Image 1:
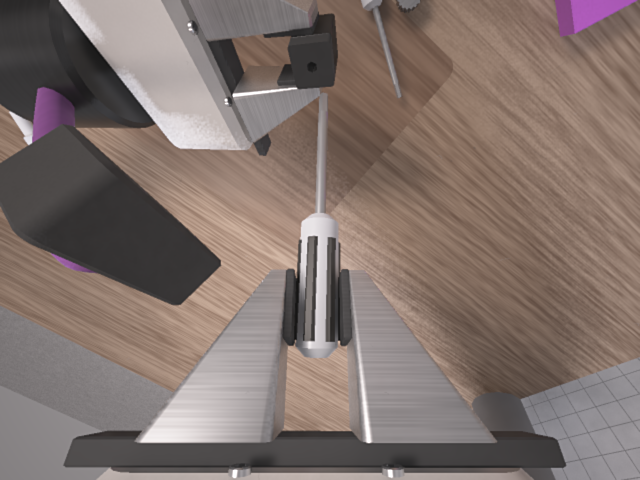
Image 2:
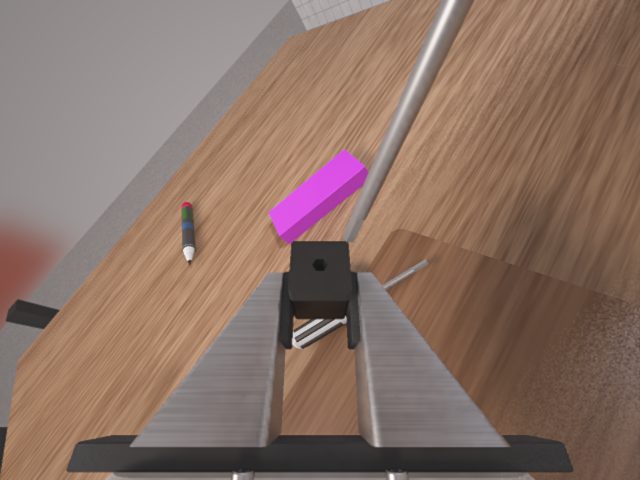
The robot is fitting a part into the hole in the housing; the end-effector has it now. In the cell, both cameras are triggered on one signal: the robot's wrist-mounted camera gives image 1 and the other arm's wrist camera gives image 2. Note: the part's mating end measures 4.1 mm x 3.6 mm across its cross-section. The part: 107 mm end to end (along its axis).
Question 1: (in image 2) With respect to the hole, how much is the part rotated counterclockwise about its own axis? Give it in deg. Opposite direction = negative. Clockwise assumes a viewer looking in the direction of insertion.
4

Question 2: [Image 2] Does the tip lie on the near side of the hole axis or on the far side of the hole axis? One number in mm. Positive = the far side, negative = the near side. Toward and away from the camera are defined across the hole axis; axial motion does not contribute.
6

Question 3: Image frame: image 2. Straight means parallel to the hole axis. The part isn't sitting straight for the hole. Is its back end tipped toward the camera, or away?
Away

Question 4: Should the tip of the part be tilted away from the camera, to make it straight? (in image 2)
Yes

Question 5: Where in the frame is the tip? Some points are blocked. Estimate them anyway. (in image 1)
(323, 95)

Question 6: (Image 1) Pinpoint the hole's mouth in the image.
(311, 67)

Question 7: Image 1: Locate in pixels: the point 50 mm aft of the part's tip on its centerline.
(320, 197)

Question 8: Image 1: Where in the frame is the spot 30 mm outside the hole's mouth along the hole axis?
(302, 112)

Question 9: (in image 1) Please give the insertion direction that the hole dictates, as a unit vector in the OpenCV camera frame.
[0.11, -0.88, 0.47]

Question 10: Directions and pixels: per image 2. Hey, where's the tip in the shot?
(348, 237)

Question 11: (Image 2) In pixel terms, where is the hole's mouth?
(320, 264)

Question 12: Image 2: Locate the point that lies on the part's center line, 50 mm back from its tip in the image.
(442, 33)

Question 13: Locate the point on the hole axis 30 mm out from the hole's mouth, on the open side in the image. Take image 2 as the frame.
(320, 195)

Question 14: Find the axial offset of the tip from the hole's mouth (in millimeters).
8 mm

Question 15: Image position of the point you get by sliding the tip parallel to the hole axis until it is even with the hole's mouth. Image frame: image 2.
(346, 251)

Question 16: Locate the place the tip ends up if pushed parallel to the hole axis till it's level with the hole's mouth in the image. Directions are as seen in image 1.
(325, 85)

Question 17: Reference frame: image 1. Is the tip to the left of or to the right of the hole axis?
Right

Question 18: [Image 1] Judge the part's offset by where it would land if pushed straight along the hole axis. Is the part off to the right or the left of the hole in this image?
The right

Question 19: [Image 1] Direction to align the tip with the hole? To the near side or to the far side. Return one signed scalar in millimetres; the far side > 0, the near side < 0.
-6

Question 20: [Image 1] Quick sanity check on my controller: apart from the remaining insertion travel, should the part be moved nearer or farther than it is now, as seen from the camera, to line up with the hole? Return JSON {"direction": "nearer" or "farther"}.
{"direction": "nearer"}
